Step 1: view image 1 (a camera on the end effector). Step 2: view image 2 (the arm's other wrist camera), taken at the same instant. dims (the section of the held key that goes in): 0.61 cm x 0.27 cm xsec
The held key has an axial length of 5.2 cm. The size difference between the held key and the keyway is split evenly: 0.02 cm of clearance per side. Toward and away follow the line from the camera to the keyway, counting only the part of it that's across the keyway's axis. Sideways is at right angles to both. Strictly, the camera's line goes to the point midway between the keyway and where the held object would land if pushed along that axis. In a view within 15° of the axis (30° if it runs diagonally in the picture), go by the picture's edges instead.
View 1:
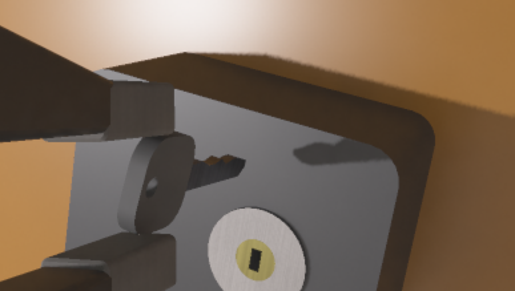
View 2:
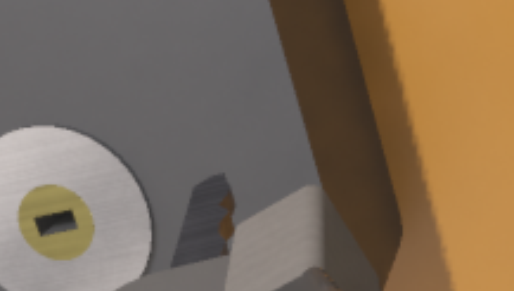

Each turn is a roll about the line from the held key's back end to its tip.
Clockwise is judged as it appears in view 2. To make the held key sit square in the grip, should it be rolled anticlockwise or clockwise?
anticlockwise

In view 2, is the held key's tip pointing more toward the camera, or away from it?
away
